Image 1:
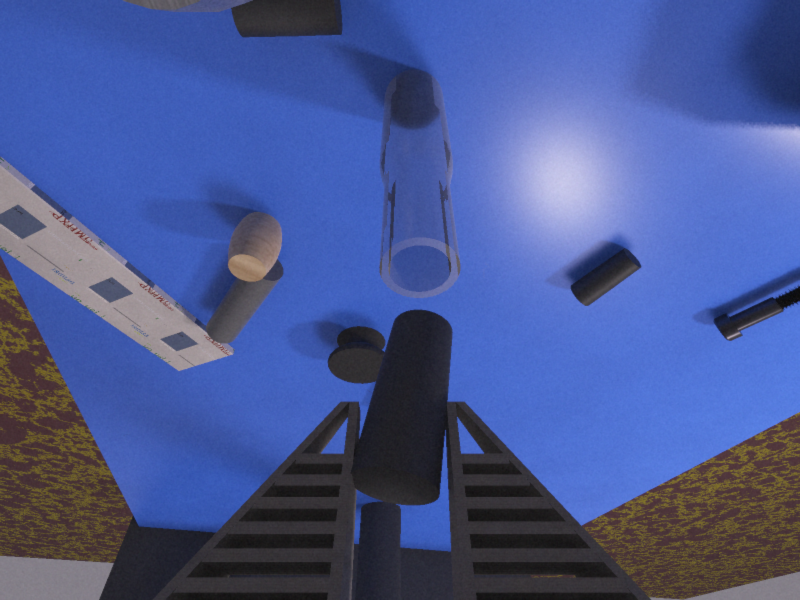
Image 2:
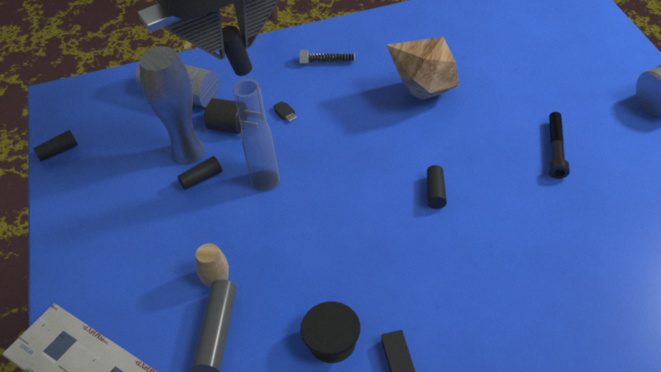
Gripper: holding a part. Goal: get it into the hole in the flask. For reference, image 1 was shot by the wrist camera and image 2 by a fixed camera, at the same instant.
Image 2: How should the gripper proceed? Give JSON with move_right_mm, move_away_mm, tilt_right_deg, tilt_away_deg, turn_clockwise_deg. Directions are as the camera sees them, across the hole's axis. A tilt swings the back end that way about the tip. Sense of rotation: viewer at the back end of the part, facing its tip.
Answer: {"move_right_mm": -0.6, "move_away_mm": 1.1, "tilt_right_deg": 9, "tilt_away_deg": 3, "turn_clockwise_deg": 0}

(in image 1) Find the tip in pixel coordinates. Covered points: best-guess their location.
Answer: (422, 330)

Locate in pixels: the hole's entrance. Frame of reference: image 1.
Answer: (419, 269)

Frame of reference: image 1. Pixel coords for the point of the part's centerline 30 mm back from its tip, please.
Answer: (396, 469)

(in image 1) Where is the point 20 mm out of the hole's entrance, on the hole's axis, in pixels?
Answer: (422, 335)

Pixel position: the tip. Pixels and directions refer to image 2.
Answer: (243, 69)

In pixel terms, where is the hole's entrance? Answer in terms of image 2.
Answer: (246, 87)

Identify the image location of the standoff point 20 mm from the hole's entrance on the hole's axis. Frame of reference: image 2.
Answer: (241, 65)

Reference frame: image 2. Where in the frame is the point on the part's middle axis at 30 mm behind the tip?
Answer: (229, 36)

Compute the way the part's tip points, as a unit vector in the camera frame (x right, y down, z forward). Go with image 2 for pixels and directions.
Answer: [0.21, 0.58, 0.79]

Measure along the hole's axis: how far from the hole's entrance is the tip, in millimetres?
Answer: 17.5 mm

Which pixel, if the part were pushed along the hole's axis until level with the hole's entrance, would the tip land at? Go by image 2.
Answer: (247, 88)

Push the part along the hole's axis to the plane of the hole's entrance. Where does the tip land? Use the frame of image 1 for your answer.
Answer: (420, 273)

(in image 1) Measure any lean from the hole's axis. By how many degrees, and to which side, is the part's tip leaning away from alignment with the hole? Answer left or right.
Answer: 10 degrees, right

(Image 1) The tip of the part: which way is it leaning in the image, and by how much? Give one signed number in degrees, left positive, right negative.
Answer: -10°

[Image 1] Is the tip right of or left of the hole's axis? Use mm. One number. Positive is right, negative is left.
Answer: 0.1
